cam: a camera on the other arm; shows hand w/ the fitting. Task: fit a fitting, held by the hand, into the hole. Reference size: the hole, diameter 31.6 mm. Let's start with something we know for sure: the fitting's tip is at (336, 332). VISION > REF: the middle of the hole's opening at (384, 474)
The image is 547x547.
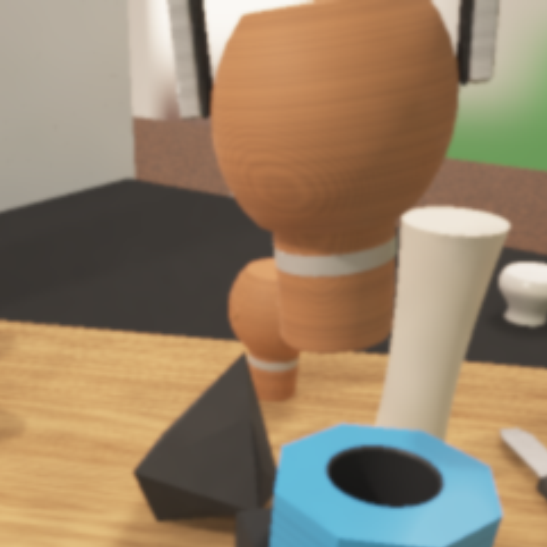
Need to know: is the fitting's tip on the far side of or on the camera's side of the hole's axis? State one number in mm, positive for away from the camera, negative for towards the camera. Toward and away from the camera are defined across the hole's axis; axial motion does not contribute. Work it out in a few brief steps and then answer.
Leading end at (336, 332), hole at (384, 474)
Gap along the axis ≈ 43.0 mm
Pushed straight in, it lands at (317, 477)
Its miss has a component of 12.4 px towards the camera
Scale that way ≈ 1.85 px/mm
Offset = 12.4 / 1.85 = 6.7 mm
So: -6.7
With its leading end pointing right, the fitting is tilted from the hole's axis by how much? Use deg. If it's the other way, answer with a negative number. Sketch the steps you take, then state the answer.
Leading end at (336, 332)
50 mm back along its center line: (331, 101)
If it were straight, that would be at (366, 100)
The difference has a component of 34.9 px left
At about 4.84 px/mm, that's 34.9 / 4.84 = 7.2 mm
Its top leans asin(7.2 / 50) = 8° that way, so its leading end points right
So: 8
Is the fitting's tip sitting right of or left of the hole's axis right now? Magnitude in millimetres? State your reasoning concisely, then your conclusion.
Leading end at (336, 332), hole at (384, 474)
Gap along the axis ≈ 43.0 mm
Pushed straight in, it lands at (317, 477)
Its miss has a component of 65.5 px left
Scale that way ≈ 3.55 px/mm
Offset = 65.5 / 3.55 = 18.5 mm
So: left, 18.5 mm
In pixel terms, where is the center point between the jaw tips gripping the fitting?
(330, 99)
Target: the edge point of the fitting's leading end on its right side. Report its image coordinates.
(390, 330)
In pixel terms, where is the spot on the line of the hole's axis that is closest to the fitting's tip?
(412, 330)
